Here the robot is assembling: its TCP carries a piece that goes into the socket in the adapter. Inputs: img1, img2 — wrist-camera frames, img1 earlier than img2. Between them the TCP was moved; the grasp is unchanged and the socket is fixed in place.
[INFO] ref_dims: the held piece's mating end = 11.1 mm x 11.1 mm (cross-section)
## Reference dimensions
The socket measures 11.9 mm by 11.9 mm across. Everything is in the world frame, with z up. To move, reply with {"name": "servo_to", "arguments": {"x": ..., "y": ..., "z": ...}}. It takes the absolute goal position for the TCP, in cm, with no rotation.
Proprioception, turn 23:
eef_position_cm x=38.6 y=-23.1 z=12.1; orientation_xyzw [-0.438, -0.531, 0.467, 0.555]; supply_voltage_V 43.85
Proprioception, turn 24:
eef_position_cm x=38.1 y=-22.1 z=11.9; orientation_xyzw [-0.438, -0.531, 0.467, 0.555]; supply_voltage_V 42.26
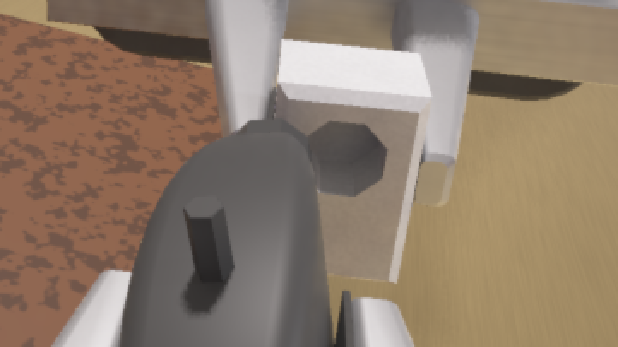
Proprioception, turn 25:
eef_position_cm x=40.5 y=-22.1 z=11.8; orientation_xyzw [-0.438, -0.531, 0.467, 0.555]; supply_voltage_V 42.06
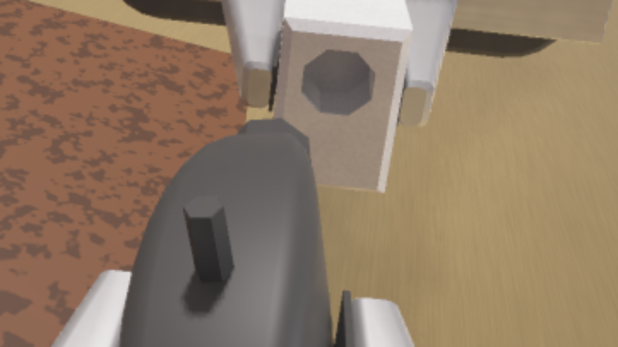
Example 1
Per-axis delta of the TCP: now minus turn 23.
x=1.9 y=1.0 z=-0.3

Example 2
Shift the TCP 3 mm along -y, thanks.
{"name": "servo_to", "arguments": {"x": 40.5, "y": -22.4, "z": 11.8}}
